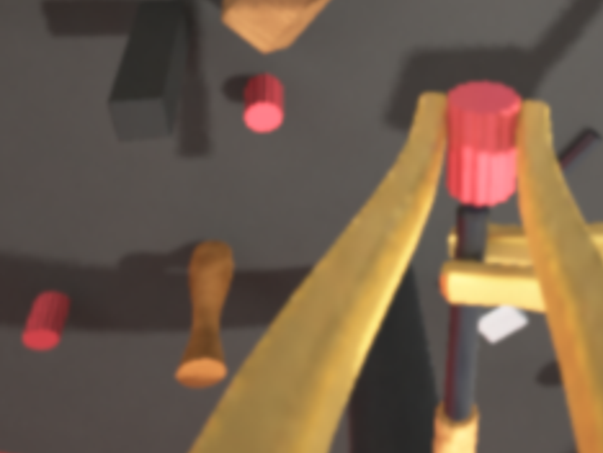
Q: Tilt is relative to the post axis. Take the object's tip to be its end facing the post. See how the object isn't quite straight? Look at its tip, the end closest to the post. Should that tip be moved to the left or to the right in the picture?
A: Left
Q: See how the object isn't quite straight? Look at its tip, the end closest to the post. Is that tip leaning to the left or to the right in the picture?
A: Right
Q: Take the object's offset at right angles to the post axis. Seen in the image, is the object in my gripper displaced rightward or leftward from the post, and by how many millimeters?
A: Rightward, 1.1 mm
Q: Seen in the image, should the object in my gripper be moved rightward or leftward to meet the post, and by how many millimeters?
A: Leftward, 1.1 mm
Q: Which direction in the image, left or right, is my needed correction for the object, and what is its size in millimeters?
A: Left, 1.1 mm
